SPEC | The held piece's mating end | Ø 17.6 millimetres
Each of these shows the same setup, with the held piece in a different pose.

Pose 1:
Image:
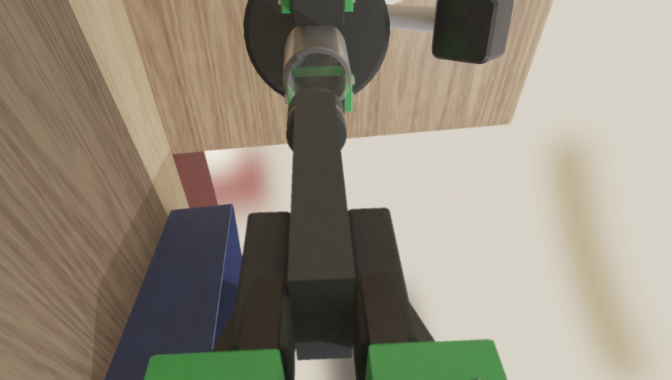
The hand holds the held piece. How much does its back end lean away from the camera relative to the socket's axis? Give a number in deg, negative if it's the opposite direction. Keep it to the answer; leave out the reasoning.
-2
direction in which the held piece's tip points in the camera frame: [-0.05, -0.64, 0.76]

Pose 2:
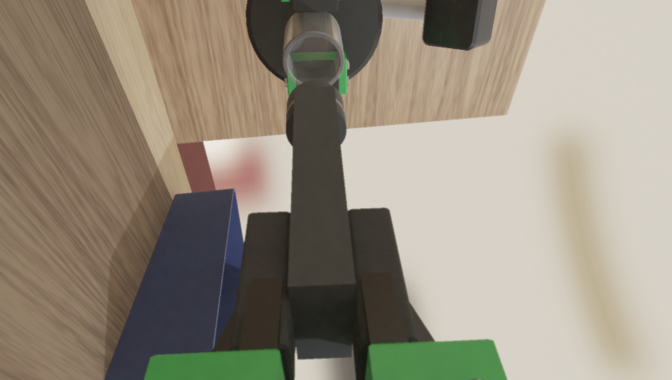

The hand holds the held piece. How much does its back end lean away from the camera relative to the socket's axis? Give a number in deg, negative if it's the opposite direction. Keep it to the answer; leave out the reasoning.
0
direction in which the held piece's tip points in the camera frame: [-0.05, -0.67, 0.74]

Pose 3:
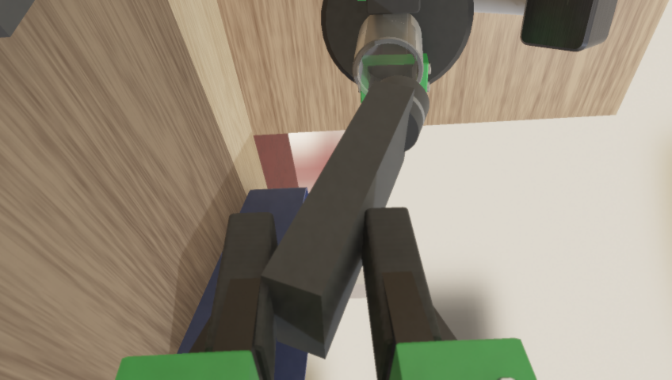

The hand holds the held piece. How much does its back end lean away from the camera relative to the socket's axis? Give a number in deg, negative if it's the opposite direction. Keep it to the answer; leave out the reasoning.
1
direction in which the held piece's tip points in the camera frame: [0.36, -0.67, 0.64]

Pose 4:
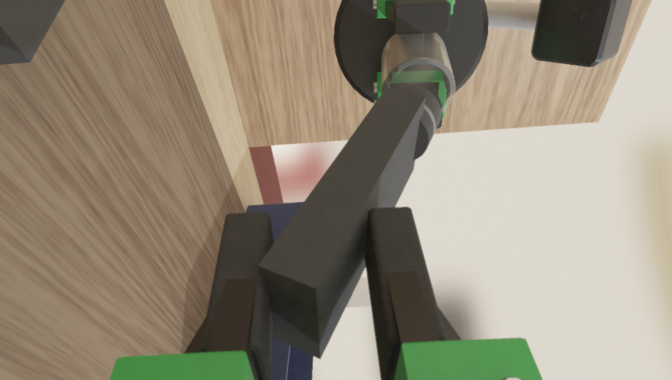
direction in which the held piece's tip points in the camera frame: [0.42, -0.63, 0.66]

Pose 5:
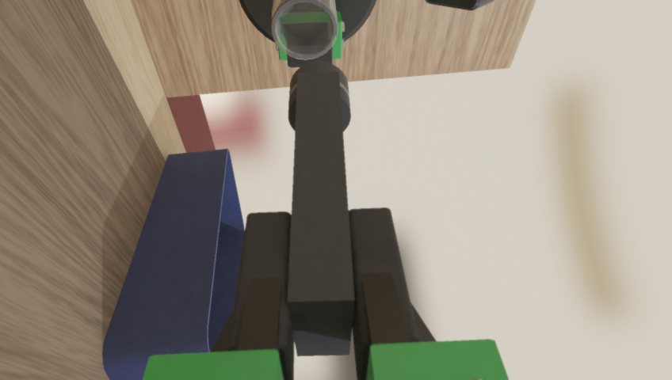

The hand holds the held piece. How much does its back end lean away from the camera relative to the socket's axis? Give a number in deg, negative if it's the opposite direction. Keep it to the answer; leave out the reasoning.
0
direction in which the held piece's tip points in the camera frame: [-0.03, -0.76, 0.65]

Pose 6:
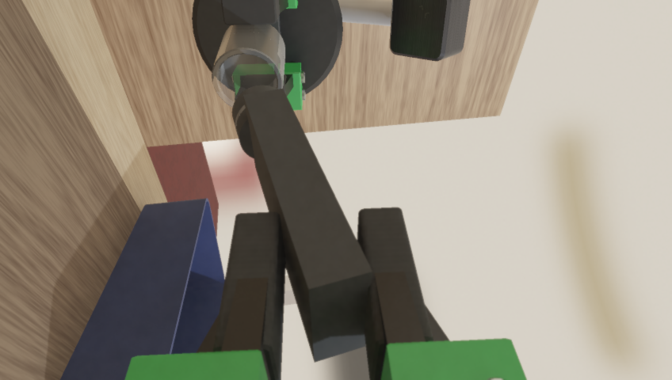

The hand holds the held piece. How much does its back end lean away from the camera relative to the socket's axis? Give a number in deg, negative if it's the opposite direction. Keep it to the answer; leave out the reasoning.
-5
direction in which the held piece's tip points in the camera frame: [-0.31, -0.64, 0.70]
